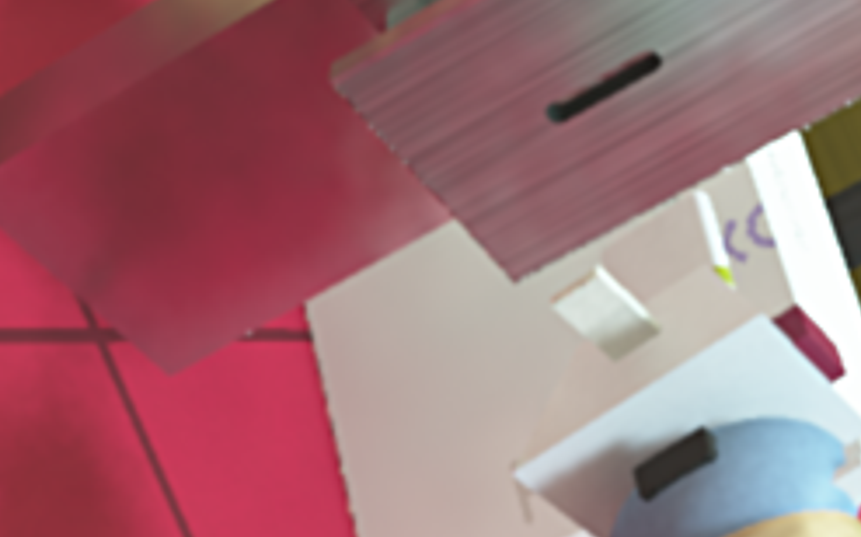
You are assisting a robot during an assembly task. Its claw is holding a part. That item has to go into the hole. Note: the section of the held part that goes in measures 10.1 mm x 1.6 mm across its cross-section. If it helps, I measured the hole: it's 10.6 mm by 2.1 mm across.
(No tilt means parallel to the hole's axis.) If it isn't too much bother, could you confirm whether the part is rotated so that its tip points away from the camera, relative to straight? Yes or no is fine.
No

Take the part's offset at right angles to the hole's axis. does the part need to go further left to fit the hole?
yes

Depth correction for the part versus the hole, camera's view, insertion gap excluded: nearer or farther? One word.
nearer

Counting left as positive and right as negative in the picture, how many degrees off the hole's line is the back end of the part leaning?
-8°
